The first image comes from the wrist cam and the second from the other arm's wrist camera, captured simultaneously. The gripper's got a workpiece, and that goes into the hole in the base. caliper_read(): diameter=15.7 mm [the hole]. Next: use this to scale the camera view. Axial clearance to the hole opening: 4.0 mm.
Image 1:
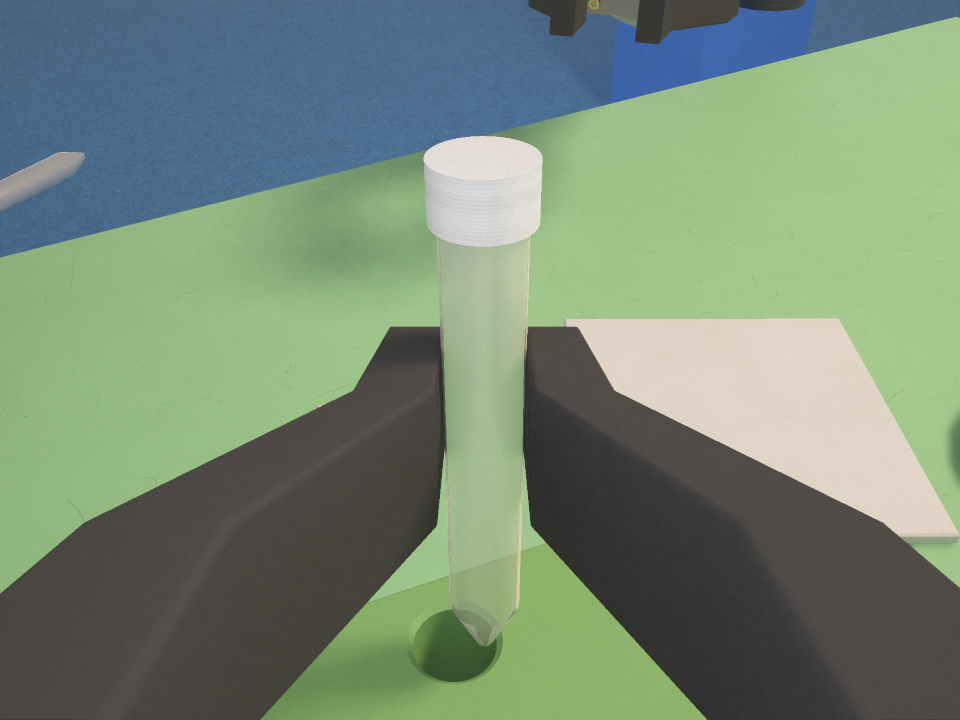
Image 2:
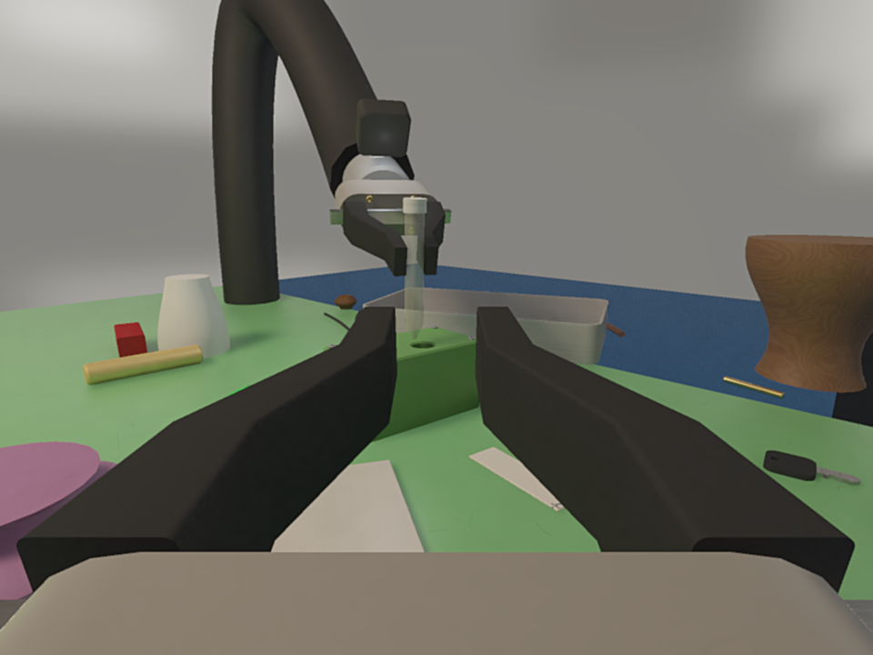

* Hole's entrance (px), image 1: [454, 640]
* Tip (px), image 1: [484, 639]
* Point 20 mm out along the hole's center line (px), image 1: [452, 572]
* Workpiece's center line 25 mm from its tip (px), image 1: [484, 541]
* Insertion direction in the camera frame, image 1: [0.00, 0.79, 0.62]
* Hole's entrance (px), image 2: [423, 344]
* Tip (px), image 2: [414, 338]
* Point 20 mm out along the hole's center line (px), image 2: [422, 315]
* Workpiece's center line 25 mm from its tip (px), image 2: [414, 302]
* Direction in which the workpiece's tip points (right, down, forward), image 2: [-0.02, 0.95, 0.30]
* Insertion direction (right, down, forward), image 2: [0.00, 0.97, 0.24]
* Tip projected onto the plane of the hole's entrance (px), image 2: [414, 344]
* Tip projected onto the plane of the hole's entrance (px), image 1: [484, 652]
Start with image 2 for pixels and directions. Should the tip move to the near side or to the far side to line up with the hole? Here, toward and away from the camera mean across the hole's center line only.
Near side
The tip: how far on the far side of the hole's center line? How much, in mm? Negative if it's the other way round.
+1.0
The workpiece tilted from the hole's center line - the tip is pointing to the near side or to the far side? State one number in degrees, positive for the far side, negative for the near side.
+3
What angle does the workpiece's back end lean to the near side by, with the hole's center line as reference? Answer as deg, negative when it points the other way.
+3
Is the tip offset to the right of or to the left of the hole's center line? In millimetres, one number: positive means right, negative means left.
-6.0
